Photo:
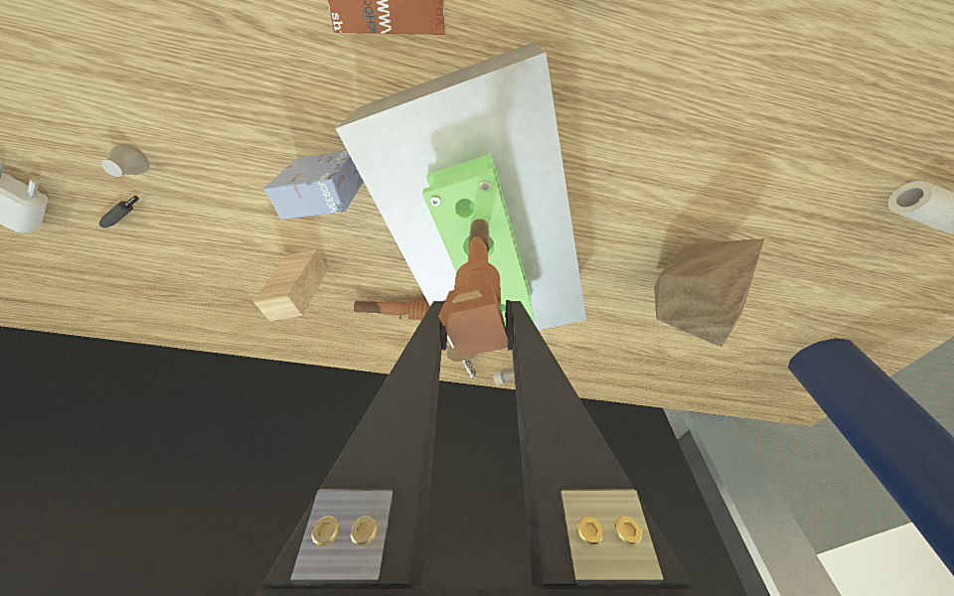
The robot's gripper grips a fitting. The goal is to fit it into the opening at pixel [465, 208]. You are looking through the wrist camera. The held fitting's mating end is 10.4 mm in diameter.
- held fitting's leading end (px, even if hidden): [479, 227]
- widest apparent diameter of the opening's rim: 20 px
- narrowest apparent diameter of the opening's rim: 18 px
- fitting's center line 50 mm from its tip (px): [477, 280]
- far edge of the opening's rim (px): [465, 217]
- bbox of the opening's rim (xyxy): [455, 199, 475, 217]
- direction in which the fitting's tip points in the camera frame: [0.02, -0.62, 0.78]
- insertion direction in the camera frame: [0.00, -0.65, 0.76]
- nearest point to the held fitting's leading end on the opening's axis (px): [465, 210]
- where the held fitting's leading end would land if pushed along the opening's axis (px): [479, 225]
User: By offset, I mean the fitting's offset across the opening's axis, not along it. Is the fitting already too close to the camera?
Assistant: No
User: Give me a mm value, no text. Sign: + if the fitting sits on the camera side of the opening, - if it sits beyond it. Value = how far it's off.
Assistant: -9.7
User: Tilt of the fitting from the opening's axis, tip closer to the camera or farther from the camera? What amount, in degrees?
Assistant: farther, 2°
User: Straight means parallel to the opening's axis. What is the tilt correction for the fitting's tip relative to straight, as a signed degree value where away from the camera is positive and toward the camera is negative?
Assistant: -2°
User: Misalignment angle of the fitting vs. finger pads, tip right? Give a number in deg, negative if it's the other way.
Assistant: +1
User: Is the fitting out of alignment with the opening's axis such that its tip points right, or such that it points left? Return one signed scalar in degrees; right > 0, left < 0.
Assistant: +1
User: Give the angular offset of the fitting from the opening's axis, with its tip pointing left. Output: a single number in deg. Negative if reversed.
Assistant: -1
